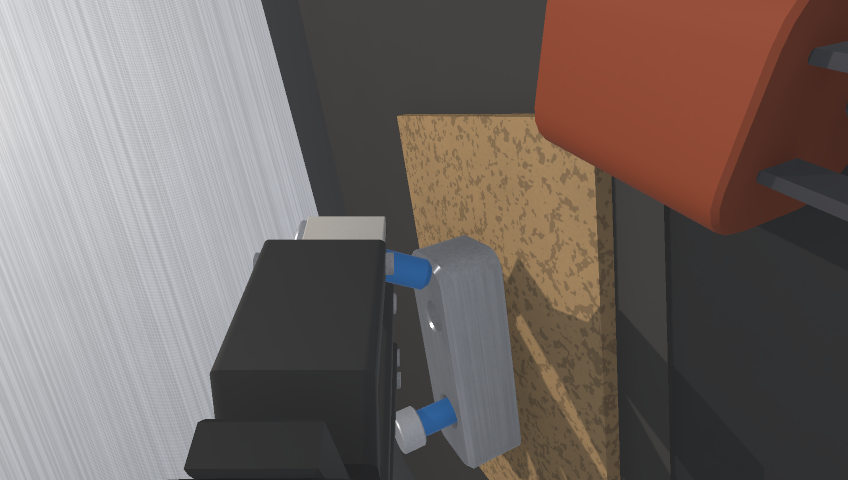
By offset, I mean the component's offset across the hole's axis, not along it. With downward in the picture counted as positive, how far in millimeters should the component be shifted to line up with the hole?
+12.2 mm
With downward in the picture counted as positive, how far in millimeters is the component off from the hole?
-12.2 mm
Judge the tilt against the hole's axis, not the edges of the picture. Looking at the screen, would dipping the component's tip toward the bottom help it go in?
No
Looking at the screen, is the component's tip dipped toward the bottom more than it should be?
Yes
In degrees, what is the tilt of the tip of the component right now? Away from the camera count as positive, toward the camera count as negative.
-4°
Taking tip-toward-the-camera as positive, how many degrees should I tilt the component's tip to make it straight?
-4 degrees
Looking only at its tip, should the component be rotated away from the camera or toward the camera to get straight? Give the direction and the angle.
Away from the camera, 4°
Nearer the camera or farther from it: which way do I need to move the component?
Farther from it.
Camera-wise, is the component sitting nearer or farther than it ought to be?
nearer
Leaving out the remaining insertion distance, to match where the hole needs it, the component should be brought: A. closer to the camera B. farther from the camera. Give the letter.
B
